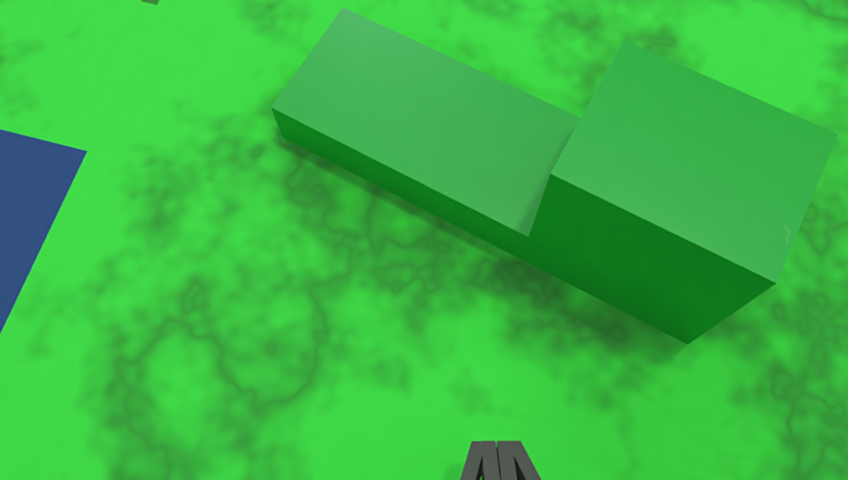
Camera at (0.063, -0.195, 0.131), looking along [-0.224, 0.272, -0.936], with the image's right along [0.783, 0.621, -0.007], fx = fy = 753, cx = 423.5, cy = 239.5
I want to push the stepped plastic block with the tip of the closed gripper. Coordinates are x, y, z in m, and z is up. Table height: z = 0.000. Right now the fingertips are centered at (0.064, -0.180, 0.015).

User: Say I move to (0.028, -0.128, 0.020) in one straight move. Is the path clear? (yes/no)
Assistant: no

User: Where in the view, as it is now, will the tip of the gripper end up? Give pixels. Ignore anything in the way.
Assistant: (509, 66)

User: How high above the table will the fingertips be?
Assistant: 0.020 m
